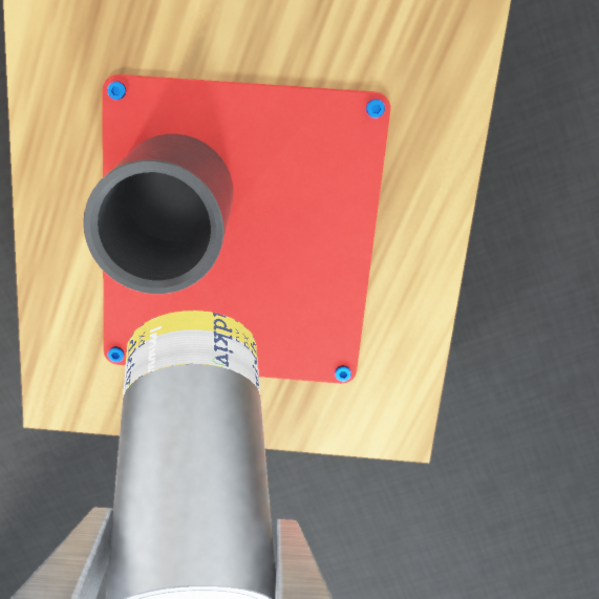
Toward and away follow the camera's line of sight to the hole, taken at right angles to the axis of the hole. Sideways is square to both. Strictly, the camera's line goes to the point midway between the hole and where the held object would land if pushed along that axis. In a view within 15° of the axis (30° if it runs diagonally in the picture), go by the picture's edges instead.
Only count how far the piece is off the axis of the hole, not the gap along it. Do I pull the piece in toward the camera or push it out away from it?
Pull it in toward the camera, 11.6 mm.

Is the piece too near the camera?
No

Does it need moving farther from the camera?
No.

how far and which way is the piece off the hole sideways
22.6 mm right

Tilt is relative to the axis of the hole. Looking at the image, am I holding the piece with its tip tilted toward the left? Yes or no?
Yes

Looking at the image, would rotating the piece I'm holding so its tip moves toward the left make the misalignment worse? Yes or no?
Yes

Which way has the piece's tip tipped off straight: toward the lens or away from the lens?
Toward the lens, by 23°.

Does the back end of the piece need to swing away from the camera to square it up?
No
